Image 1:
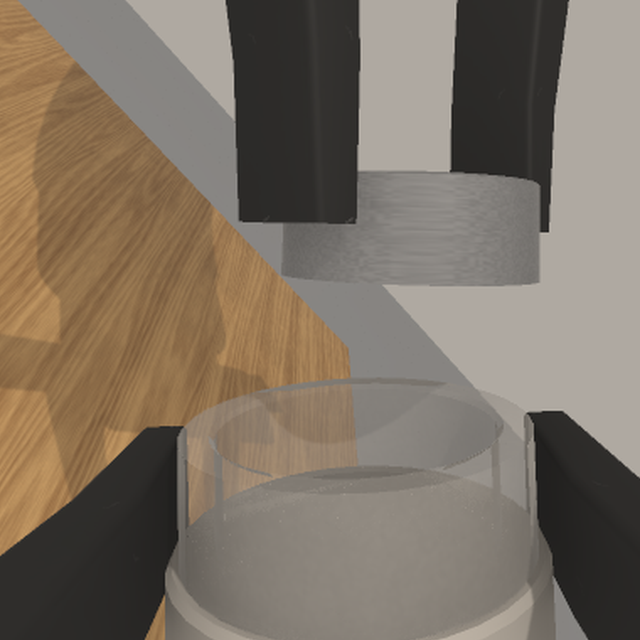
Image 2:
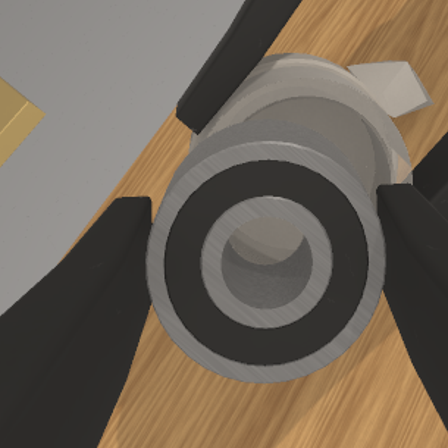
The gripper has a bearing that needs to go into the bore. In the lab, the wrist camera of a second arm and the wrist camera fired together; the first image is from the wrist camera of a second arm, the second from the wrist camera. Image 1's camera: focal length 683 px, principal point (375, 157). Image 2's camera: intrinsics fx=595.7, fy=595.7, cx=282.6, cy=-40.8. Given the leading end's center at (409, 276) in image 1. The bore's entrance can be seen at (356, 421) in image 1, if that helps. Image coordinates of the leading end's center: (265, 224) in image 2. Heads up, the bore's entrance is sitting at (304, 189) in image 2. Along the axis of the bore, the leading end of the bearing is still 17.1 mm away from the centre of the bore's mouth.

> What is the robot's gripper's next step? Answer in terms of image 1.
Tilt the bearing's rear end 3° to the left and 3° nearer to the camera, pivoting on its leading end. Shift the bearing 7.3 mm to the left and 5.4 mm nearer to the camera. Then guide it straight in.
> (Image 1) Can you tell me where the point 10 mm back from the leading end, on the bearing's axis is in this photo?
(410, 202)
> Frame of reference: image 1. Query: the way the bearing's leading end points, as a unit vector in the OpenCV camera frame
[-0.03, 0.99, -0.12]
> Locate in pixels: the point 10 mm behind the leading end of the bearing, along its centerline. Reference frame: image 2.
(266, 254)
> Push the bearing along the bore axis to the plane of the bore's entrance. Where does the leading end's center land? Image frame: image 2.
(258, 186)
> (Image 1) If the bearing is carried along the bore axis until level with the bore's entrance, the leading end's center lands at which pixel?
(413, 407)
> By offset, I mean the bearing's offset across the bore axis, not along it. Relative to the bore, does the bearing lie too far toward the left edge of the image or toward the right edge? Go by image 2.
It lies too far toward the left edge.
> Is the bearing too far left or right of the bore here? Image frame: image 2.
left
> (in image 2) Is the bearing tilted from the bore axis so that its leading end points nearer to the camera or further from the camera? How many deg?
1° further
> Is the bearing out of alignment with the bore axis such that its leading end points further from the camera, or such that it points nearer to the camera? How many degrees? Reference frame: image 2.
1° further
